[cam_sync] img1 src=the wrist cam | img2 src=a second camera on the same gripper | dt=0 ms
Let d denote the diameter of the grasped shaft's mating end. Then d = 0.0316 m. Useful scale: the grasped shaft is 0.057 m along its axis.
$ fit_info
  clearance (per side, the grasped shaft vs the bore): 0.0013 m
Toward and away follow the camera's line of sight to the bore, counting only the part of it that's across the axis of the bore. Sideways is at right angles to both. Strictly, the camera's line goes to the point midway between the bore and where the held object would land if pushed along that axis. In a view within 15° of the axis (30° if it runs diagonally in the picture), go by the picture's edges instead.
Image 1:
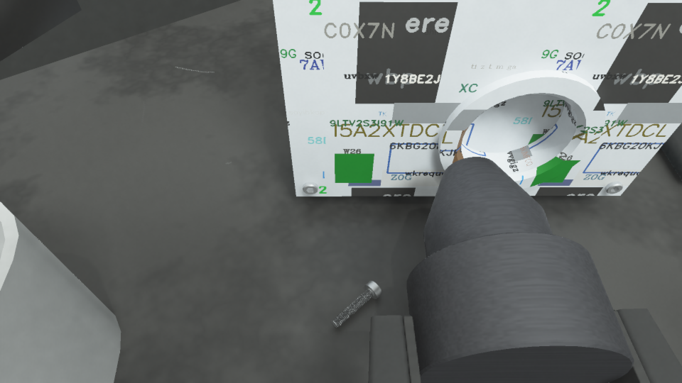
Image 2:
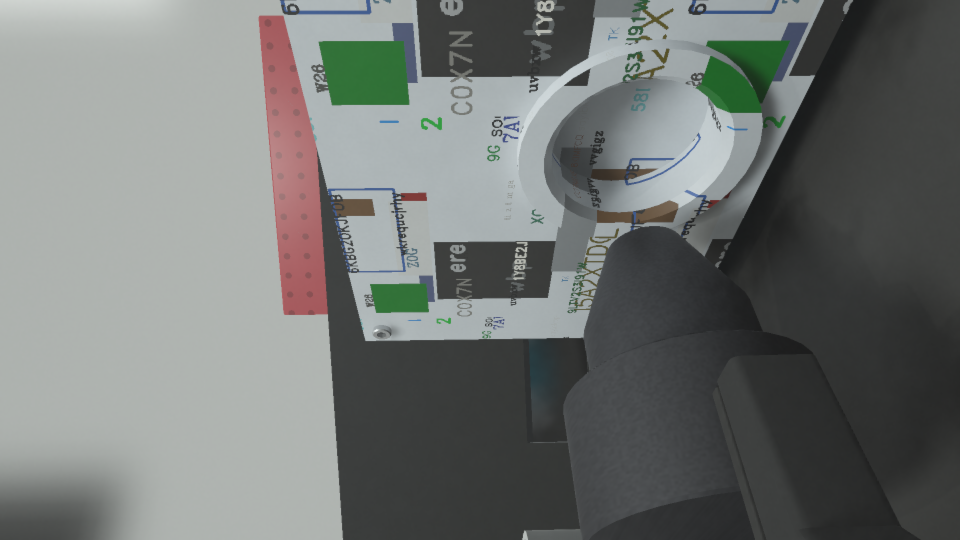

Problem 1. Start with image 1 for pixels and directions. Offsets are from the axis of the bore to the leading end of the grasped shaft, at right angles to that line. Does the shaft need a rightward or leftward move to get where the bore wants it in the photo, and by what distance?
Rightward, 16.2 mm
